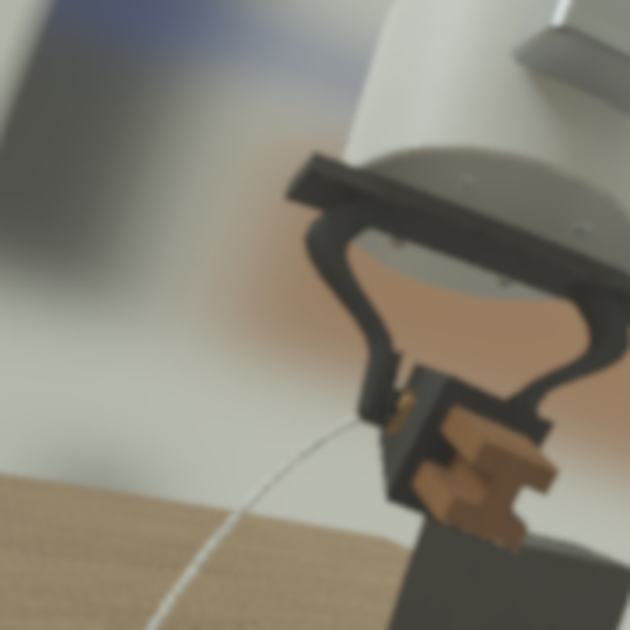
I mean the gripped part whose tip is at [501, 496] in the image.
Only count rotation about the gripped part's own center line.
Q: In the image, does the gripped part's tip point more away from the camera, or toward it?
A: Toward
